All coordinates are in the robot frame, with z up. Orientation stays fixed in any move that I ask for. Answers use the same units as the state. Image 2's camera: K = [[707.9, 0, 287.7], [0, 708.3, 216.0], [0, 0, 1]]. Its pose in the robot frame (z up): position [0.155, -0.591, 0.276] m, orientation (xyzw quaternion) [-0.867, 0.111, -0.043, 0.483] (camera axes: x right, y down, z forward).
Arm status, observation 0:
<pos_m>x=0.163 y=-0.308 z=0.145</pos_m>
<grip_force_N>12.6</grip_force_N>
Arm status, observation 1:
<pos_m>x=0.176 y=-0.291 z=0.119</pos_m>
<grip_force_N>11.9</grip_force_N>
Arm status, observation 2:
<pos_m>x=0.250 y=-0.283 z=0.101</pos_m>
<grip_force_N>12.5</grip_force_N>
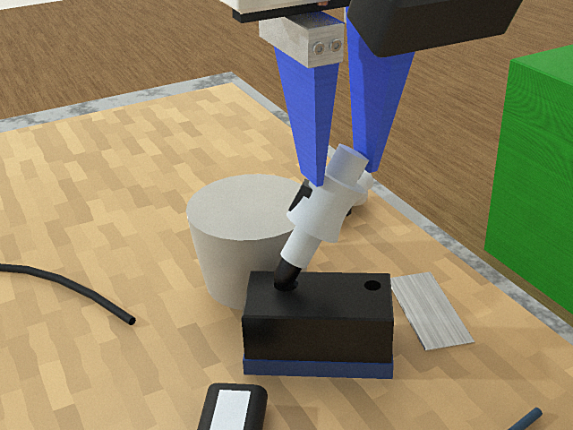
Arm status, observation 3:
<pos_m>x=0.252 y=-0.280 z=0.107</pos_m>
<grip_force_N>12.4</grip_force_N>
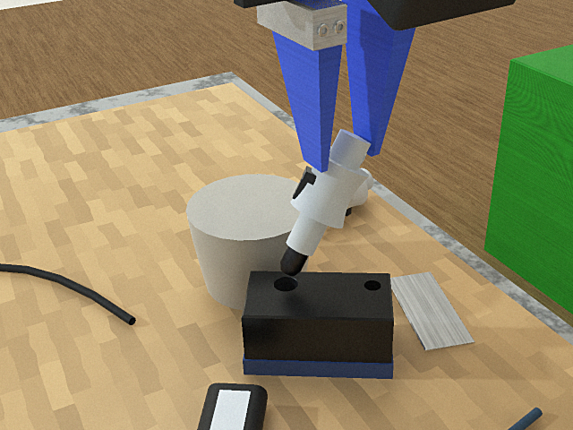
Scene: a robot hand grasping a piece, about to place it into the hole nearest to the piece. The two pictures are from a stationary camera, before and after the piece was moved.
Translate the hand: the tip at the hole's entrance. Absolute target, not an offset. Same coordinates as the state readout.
x=0.251 y=-0.278 z=0.098
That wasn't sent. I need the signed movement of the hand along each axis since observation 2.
x=0.002 y=0.003 z=0.006
